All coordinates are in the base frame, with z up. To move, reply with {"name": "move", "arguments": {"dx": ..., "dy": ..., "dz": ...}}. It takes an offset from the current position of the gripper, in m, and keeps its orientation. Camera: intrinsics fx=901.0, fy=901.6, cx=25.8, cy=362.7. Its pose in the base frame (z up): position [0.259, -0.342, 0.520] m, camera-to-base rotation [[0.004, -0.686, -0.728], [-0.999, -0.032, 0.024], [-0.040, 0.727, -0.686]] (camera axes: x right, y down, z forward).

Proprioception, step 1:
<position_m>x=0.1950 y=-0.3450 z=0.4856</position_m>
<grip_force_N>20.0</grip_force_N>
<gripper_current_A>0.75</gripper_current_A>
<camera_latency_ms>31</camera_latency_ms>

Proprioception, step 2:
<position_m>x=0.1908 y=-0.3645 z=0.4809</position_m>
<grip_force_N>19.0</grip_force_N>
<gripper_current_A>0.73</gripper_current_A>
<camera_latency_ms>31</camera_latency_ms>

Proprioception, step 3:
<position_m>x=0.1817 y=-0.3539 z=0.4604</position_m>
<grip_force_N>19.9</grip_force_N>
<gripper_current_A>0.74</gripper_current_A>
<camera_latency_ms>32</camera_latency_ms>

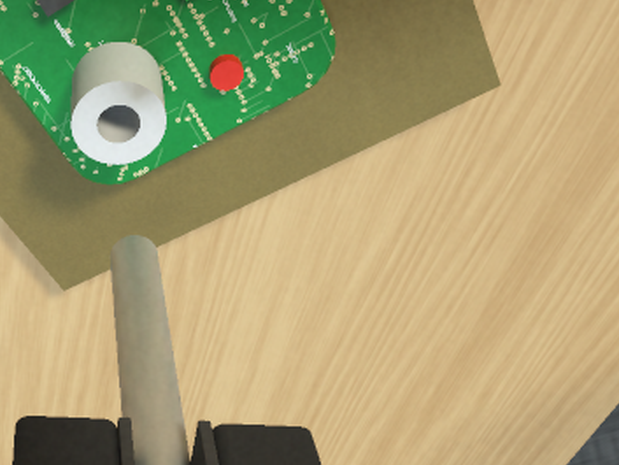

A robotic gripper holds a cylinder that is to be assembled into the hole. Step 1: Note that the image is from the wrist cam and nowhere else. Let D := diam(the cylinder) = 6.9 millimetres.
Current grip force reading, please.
19.9 N

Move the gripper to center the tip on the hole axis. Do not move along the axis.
{"name": "move", "arguments": {"dx": -0.0060, "dy": 0.0004, "dz": 0.0000}}

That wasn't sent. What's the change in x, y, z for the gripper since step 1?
x=-0.0133 y=-0.0089 z=-0.0252

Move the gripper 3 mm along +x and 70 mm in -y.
{"name": "move", "arguments": {"dx": 0.0030, "dy": -0.0700, "dz": 0.0000}}
